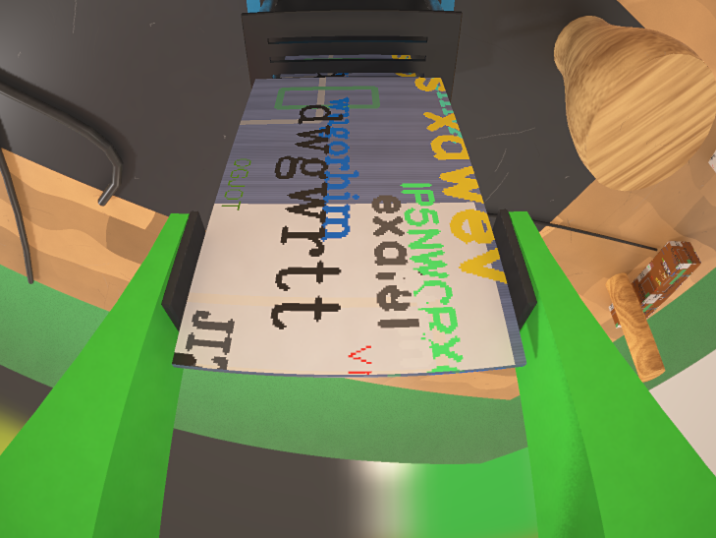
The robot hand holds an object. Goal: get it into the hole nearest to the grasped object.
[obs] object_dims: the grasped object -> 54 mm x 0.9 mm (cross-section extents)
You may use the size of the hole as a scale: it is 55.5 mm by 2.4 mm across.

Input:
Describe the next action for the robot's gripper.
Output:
It's lined up and straight, so guide it straight in.
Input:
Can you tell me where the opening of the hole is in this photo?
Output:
(347, 39)
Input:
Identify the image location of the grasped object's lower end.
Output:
(348, 78)
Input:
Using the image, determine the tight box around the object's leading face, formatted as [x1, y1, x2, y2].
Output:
[260, 77, 436, 81]
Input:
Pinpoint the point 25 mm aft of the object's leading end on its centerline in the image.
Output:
(348, 128)
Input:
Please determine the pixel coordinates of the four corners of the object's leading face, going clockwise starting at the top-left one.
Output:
(260, 78), (436, 77), (435, 80), (260, 81)
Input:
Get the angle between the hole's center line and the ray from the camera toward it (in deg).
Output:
24
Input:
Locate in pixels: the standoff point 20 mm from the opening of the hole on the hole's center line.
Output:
(347, 65)
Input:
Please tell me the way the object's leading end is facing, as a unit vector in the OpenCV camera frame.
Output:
[0.01, -0.65, 0.76]
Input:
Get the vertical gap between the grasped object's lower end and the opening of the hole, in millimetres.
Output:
28.3
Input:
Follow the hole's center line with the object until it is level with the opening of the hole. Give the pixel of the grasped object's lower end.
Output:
(347, 39)
